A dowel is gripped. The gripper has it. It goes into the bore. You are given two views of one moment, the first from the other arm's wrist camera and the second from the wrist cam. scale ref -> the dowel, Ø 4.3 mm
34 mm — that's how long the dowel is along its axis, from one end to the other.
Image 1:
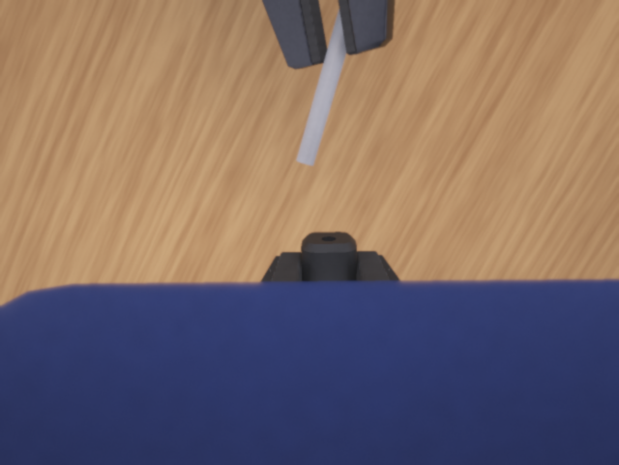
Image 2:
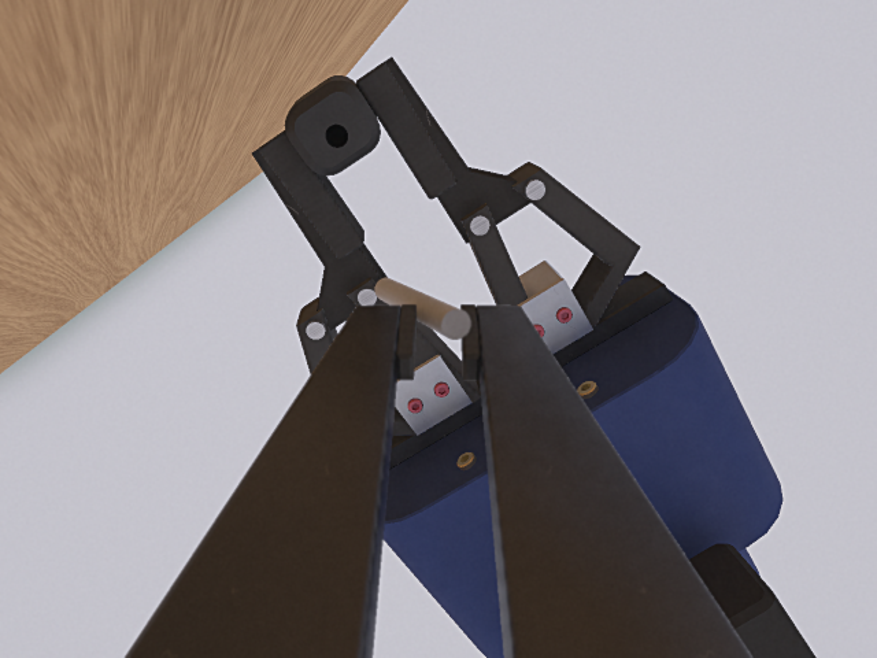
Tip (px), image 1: (304, 163)
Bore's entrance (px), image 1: (328, 238)
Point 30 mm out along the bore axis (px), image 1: (327, 144)
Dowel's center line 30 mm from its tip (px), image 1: (342, 33)
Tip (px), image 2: (385, 289)
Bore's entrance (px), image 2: (336, 136)
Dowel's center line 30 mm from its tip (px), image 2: (444, 318)
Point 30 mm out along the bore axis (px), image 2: (335, 162)
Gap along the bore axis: 28.0 mm
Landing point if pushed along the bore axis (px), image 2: (378, 244)
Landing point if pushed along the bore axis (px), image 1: (307, 269)
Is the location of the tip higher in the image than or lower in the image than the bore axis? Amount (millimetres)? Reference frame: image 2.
Lower, 23.9 mm
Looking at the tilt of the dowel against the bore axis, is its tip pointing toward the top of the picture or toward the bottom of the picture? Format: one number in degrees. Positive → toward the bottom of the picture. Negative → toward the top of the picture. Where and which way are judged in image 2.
12
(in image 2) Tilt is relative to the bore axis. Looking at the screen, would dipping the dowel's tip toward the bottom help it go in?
No
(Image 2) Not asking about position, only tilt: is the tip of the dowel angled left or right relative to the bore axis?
Left
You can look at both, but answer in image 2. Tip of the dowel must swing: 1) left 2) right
2
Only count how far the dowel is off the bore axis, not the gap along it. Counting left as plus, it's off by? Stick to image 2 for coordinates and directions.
-7.7 mm
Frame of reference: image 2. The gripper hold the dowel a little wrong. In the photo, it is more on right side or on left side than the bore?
Right side
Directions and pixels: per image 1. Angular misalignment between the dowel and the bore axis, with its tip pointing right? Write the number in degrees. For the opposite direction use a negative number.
-18
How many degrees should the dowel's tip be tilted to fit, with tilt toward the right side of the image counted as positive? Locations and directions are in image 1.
18°
